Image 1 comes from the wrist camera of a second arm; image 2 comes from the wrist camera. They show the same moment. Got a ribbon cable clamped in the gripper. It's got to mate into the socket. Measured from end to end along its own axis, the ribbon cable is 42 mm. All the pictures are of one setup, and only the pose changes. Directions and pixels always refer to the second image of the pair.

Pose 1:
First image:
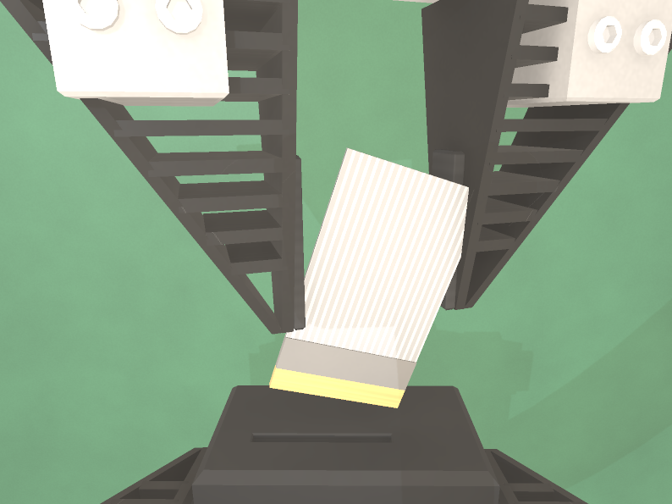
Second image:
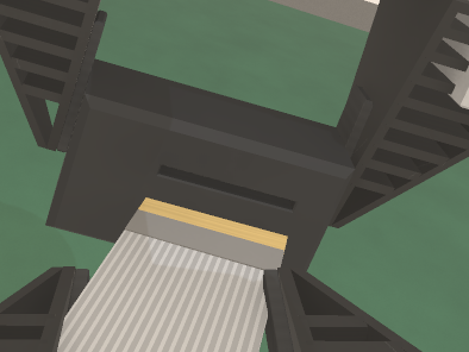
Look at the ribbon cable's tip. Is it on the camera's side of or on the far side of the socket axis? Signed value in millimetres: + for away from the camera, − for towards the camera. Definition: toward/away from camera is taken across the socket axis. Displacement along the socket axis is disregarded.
0.3
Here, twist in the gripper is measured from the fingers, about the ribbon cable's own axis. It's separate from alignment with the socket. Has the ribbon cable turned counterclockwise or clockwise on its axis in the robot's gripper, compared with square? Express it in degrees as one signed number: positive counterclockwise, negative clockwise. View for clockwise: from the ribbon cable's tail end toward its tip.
-6.5
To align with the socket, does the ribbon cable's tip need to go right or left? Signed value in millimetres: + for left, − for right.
-2.9
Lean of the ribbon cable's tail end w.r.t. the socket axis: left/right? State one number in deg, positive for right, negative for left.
-16.6
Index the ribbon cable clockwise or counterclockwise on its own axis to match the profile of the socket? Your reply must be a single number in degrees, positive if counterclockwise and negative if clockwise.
-12.2
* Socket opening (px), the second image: (227, 188)
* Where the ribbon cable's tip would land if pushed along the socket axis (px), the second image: (211, 191)

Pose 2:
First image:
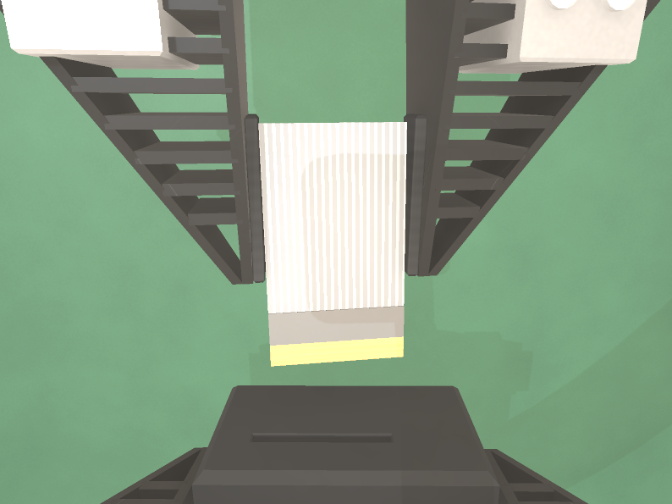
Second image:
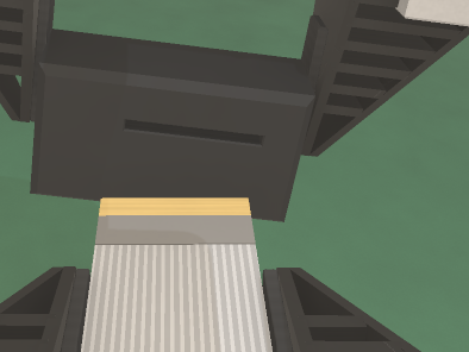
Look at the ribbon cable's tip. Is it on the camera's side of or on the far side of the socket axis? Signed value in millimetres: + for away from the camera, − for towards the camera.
4.6
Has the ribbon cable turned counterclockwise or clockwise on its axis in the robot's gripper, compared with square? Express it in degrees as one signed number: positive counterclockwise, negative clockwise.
0.0
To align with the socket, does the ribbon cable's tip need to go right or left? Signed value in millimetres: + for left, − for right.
-3.8
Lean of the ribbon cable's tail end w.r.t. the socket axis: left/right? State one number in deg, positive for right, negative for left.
0.2
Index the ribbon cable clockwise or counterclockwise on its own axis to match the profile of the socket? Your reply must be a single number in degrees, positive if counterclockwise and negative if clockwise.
-8.0
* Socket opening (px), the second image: (193, 133)
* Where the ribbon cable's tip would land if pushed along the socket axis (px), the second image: (174, 154)
